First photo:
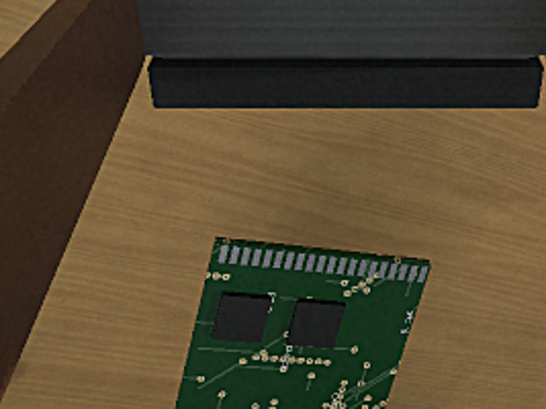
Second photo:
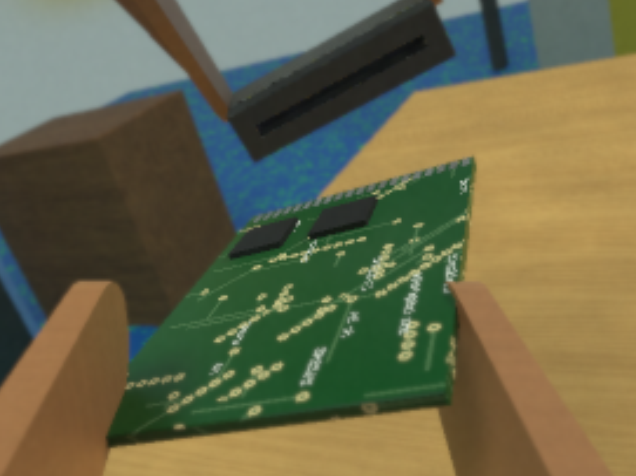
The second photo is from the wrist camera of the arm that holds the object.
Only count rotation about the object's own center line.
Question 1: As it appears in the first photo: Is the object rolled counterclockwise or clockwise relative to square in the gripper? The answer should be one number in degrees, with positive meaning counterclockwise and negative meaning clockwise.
-22
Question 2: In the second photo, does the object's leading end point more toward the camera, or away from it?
away
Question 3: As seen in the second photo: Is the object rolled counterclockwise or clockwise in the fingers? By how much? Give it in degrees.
counterclockwise, 22°
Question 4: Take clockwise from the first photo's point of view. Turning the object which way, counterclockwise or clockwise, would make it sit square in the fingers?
counterclockwise
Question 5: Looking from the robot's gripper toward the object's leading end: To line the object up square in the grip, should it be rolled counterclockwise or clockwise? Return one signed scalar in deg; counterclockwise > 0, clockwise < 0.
-22
